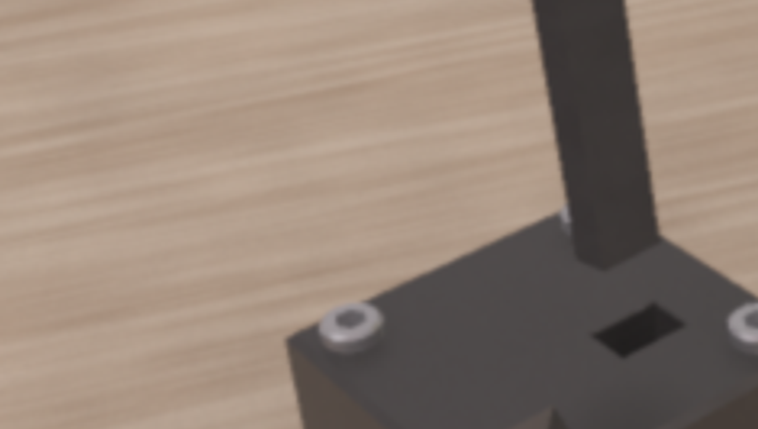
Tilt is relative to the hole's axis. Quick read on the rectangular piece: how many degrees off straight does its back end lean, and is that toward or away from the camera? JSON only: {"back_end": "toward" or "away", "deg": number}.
{"back_end": "away", "deg": 7.0}
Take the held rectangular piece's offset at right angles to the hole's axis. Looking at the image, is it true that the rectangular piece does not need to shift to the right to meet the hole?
No
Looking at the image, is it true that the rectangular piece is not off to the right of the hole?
Yes
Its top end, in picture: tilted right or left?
left
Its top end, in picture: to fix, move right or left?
right
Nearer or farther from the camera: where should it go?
farther
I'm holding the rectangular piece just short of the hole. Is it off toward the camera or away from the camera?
It's off toward the camera.
